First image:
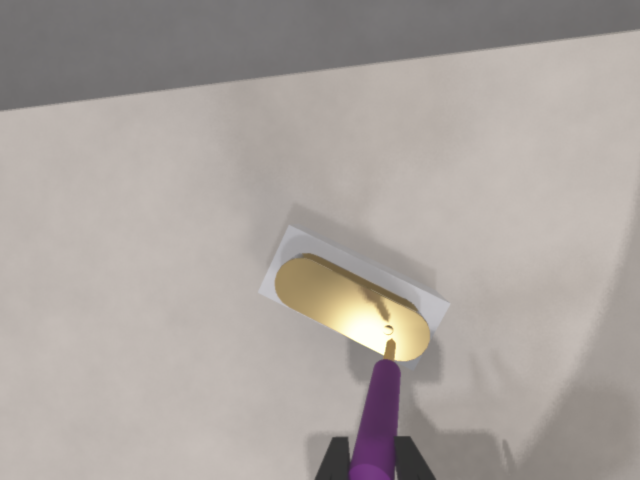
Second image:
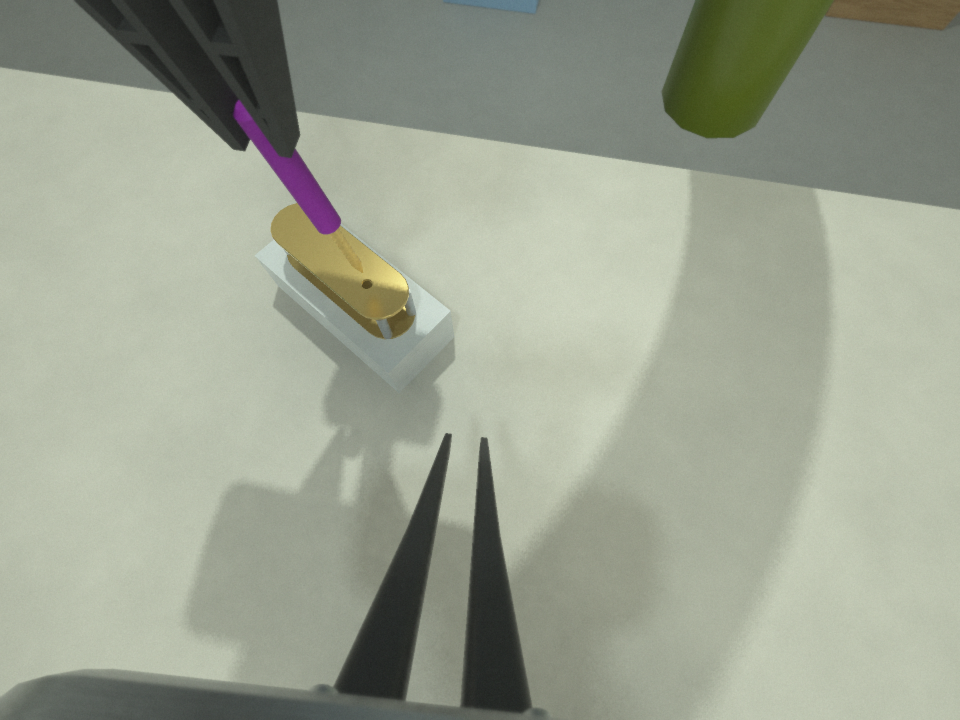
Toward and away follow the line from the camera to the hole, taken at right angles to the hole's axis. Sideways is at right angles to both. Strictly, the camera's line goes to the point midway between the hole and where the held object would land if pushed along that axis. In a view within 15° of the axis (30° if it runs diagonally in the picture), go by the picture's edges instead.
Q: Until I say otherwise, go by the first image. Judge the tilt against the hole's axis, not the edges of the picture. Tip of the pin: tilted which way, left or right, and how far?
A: 9.4° to the right

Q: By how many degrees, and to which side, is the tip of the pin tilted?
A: 9.4° to the right

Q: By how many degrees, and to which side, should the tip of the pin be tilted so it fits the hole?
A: 9.4° to the left
